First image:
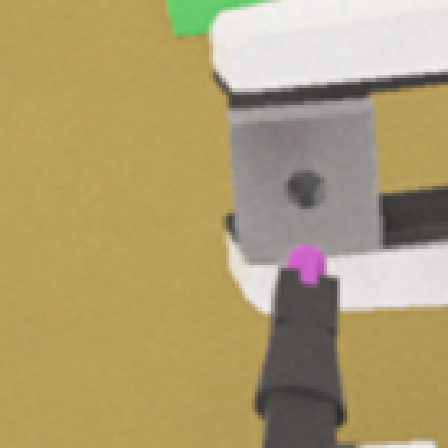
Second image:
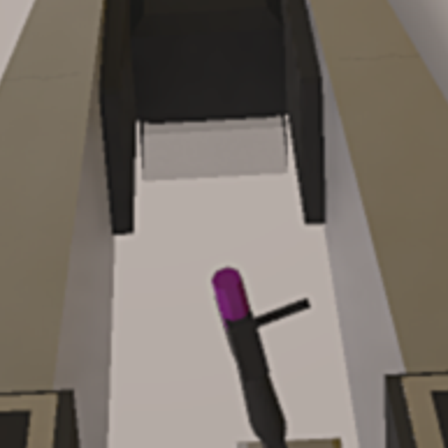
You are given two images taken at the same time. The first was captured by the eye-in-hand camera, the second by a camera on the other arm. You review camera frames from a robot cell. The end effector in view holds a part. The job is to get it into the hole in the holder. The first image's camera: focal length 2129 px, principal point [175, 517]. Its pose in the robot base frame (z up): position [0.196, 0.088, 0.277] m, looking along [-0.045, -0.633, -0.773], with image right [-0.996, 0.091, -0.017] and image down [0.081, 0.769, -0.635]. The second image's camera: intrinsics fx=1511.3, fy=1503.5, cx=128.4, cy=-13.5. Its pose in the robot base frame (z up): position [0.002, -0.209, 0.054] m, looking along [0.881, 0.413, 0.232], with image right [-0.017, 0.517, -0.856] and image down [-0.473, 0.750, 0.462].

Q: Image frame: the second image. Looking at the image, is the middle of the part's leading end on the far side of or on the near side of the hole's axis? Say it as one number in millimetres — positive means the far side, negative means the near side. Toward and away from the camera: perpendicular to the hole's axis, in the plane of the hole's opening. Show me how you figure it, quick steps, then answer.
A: The second image: tip at [226, 278], hole at [212, 131]
The first image: tip at [306, 261], hole at [306, 189]
Let g be the gap along the axis, d the offset away from the second image's camera, and s the offset to the right in the second image
s ≈ 0.6 mm
In the second image it looks 20.6 mm out along the axis: 0.77 g - 0.63 d = 20.6
In the first image it looks -1.0 mm across the axis (right is positive): -1.0 d - 0.07 s = -1.0
Solving: g = 27.5 mm, d = 1.0 mm
Answer: 1.0

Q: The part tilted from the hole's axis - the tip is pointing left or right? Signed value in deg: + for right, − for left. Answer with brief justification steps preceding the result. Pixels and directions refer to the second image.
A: Tip at [226, 278]
30 mm back along its center line: [263, 408]
If it were straight, that would be at [234, 421]
The difference has a component of 29.7 px right
At about 6.64 px/mm, that's 29.7 / 6.64 = 4.5 mm
Its rear end leans asin(4.5 / 30) = 9° that way, so its tip points left
Answer: -9

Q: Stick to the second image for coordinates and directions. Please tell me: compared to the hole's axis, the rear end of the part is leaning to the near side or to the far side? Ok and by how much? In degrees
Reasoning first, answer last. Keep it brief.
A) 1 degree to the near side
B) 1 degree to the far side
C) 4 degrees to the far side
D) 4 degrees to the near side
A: Tip at [226, 278]
30 mm back along its center line: [263, 408]
If it were straight, that would be at [234, 421]
The difference has a component of 10.3 px to the far side
At about 5.23 px/mm, that's 10.3 / 5.23 = 2.0 mm
Its rear end leans asin(2.0 / 30) = 4° that way, so its tip points to the near side
Answer: C
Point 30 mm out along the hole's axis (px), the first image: [315, 262]
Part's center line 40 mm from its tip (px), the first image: [298, 445]
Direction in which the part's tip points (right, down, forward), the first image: [0.07, -0.55, 0.84]
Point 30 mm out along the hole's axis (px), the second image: [223, 297]
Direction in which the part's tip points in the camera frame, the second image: [-0.23, -0.77, -0.59]
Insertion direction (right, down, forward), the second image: [-0.08, -0.83, -0.55]
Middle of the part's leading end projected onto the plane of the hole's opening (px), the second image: [217, 126]
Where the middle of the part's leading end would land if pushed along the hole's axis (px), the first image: [298, 195]

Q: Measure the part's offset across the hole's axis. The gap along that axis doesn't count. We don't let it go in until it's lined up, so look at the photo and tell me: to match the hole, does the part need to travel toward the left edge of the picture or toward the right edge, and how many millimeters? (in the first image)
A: Toward the right edge, 1.0 mm

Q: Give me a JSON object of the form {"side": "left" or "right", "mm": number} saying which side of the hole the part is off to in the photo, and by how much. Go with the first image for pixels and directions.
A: {"side": "left", "mm": 1.0}

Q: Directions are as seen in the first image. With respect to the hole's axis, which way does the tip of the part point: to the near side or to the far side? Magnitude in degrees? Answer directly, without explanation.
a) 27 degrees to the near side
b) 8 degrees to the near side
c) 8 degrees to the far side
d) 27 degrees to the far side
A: b

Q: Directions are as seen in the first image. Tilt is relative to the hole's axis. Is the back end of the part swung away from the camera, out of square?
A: Yes
